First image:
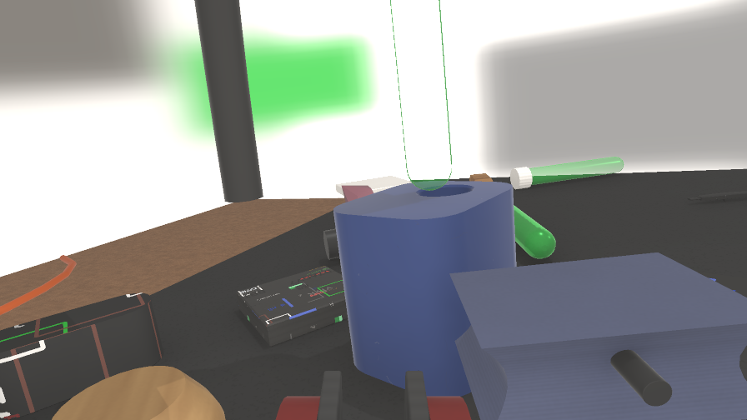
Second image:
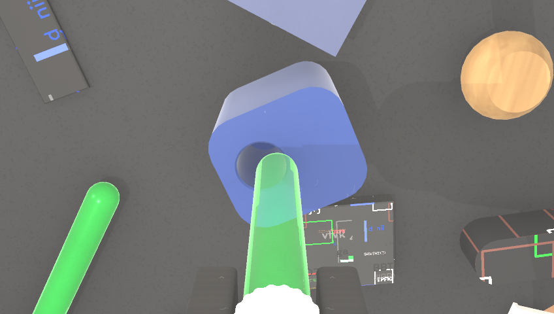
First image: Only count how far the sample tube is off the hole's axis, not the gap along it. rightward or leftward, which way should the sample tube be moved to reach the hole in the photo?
rightward
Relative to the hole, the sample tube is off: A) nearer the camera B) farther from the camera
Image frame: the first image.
A
